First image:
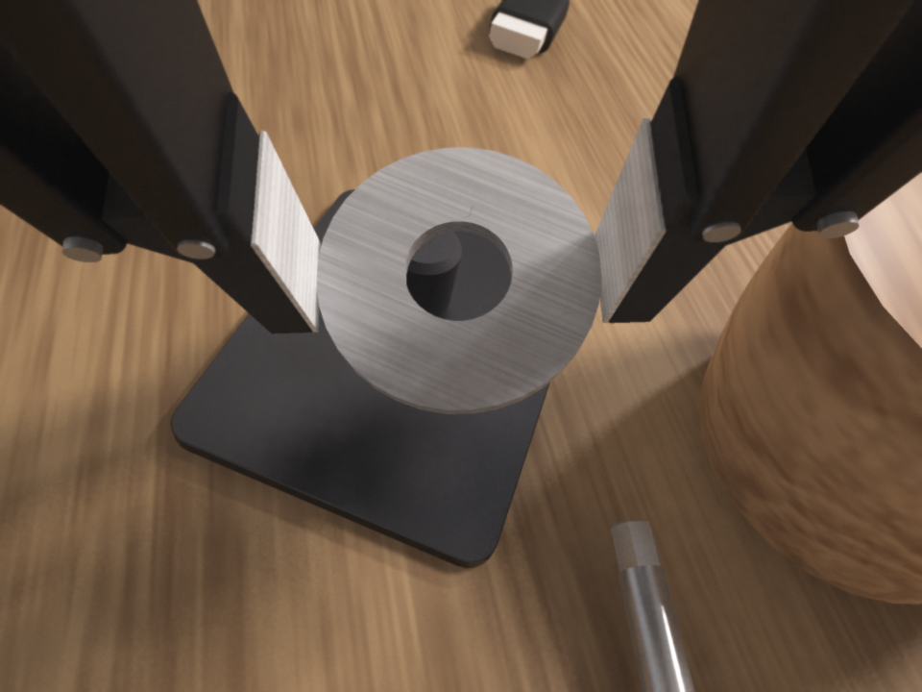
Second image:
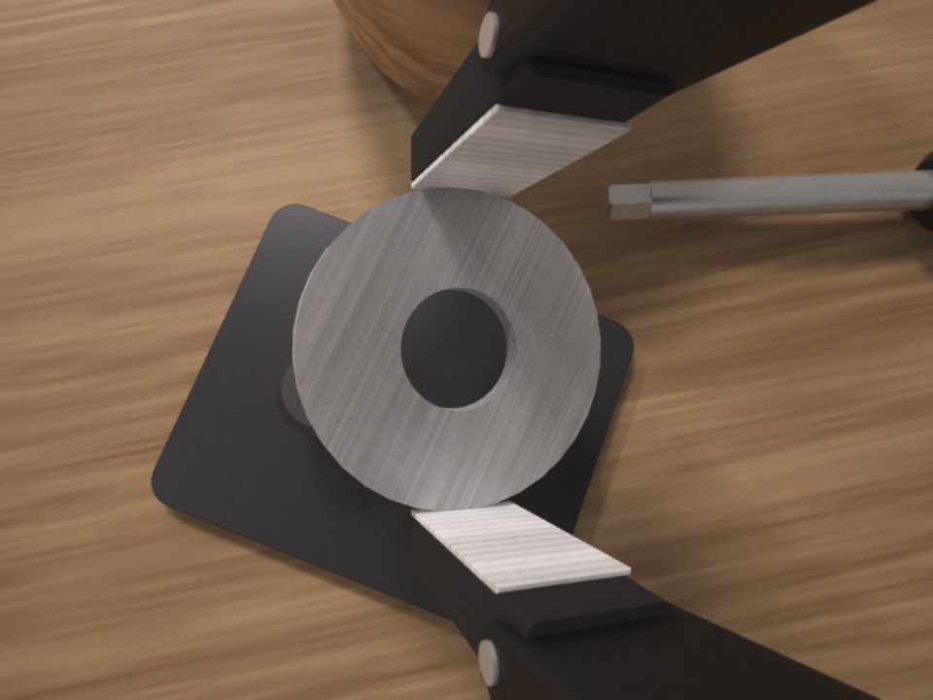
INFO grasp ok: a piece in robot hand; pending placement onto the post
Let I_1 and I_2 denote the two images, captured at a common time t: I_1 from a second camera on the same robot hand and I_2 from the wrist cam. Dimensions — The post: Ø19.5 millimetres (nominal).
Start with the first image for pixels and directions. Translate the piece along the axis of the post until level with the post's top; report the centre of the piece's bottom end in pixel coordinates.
(446, 328)

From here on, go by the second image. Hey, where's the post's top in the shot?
(319, 388)

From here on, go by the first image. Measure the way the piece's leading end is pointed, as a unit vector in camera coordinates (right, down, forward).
[0.02, 0.30, 0.95]

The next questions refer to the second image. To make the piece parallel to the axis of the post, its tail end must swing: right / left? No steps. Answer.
left

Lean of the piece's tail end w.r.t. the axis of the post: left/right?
right

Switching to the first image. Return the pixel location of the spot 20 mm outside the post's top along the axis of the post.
(436, 176)

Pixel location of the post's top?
(424, 240)

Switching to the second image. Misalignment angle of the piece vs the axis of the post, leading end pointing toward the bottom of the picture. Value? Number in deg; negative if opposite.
-10

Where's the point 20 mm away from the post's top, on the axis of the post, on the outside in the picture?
(297, 374)

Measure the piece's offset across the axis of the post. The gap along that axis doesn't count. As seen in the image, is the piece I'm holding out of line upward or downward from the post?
upward

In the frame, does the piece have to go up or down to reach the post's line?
It has to go down in the frame.

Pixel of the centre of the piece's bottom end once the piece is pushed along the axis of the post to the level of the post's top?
(451, 364)

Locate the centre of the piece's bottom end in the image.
(452, 349)

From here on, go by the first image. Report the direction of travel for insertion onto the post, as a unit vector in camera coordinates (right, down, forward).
[-0.16, 0.58, 0.80]

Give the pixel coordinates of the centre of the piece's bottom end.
(458, 278)

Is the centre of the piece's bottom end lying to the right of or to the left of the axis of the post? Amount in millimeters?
9.1 mm right

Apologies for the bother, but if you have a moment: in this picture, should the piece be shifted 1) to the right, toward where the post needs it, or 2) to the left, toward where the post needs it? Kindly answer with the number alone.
2
